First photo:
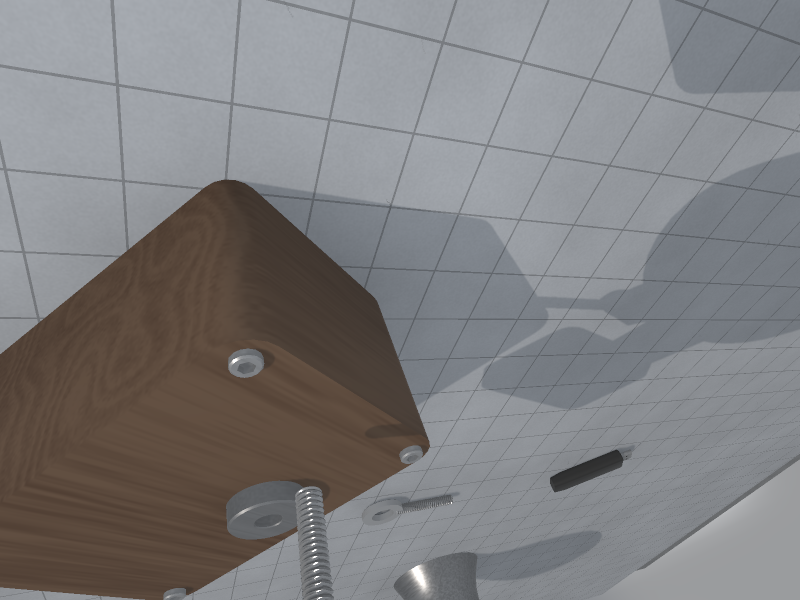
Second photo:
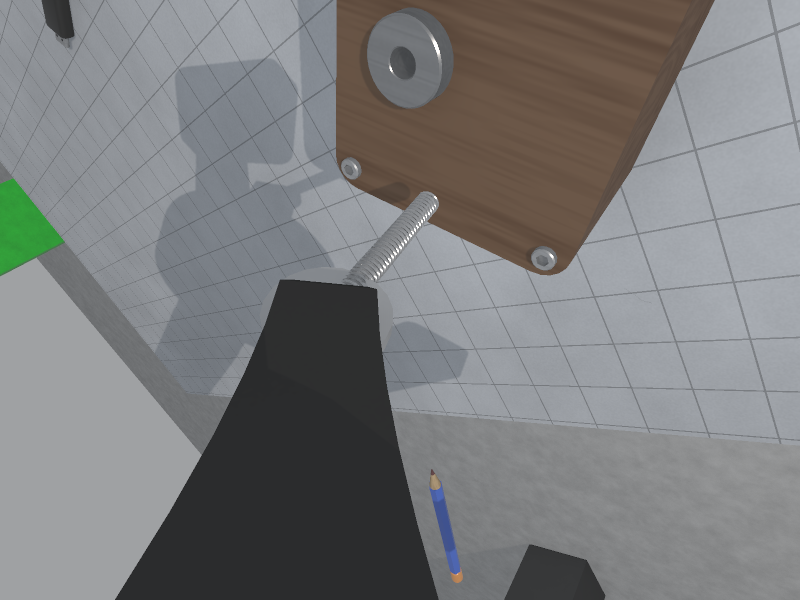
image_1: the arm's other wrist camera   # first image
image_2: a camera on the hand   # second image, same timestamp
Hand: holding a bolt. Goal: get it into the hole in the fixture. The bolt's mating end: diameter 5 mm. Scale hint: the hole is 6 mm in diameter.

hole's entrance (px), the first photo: (268, 521)
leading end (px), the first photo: (308, 493)
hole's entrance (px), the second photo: (402, 63)
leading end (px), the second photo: (428, 201)
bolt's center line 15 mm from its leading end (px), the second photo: (395, 240)
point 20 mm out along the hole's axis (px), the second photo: (337, 97)
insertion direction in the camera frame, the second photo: [0.55, -0.57, 0.61]
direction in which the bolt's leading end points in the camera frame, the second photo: [0.45, -0.61, 0.65]
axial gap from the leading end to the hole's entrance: 7.4 mm
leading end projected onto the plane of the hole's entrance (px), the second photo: (446, 186)
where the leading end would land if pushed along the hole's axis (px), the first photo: (302, 457)

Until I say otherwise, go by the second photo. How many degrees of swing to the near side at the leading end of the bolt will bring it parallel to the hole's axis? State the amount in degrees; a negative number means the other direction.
5

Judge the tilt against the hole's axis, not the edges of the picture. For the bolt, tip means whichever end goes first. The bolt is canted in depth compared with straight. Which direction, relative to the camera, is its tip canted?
Away from the camera

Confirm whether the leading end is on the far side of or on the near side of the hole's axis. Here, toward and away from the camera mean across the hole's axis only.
far side

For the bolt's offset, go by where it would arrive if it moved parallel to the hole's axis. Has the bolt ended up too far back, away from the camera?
Yes

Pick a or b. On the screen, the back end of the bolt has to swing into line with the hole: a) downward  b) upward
b
